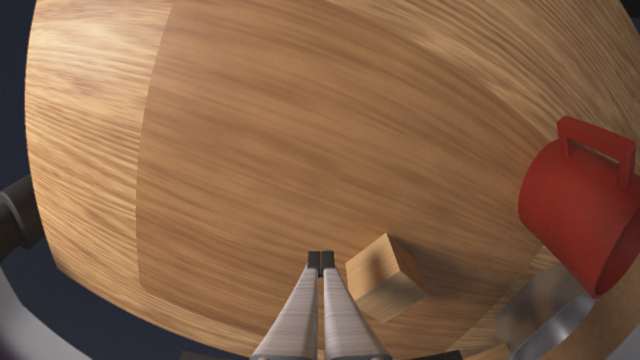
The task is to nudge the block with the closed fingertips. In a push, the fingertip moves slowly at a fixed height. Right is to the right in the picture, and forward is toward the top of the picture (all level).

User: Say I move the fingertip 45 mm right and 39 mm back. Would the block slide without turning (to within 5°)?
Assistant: No.

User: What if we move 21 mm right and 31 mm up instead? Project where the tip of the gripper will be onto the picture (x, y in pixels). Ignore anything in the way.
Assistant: [364, 295]

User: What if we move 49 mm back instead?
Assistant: [320, 309]

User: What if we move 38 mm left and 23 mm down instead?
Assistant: [263, 231]
